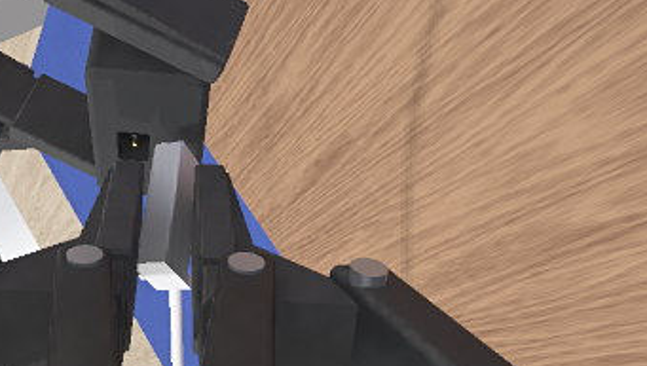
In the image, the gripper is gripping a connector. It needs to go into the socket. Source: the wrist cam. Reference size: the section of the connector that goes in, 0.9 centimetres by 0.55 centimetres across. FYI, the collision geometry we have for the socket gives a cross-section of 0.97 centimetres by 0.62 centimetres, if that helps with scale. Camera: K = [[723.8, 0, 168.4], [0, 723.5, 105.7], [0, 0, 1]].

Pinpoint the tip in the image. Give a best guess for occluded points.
[178, 155]

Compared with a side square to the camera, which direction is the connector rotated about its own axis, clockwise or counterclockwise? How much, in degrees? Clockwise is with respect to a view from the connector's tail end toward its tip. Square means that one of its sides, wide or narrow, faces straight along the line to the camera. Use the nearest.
Counterclockwise, 28°

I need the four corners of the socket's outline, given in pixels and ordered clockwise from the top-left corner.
[115, 131], [150, 134], [149, 162], [117, 159]

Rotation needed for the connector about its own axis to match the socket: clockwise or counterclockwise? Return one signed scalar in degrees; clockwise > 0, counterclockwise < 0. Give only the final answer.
25

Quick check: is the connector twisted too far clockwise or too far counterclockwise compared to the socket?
counterclockwise

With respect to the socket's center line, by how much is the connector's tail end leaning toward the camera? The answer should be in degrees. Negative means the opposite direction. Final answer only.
-1

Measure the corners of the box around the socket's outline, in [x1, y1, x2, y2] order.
[115, 131, 150, 162]

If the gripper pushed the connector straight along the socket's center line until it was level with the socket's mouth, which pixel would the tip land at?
[180, 138]

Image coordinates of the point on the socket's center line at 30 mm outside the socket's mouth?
[113, 302]

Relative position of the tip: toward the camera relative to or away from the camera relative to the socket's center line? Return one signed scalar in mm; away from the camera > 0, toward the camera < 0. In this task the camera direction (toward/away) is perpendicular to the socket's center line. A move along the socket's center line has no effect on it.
-4.7

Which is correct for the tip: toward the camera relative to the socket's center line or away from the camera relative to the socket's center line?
Toward

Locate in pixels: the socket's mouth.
[133, 147]

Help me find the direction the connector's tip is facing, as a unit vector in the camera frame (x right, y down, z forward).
[0.13, -0.81, 0.58]

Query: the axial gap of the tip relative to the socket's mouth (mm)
3.6 mm

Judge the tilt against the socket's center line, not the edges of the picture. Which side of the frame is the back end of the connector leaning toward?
Left

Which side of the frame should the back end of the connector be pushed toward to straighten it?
Right

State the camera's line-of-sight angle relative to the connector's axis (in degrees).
59°

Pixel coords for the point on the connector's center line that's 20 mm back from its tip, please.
[163, 259]

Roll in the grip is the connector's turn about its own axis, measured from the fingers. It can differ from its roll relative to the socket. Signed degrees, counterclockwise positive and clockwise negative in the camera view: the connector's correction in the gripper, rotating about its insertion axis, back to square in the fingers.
-25°

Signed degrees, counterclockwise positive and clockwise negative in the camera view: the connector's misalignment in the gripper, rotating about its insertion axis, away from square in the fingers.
25°

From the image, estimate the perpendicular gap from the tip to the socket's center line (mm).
9.6 mm
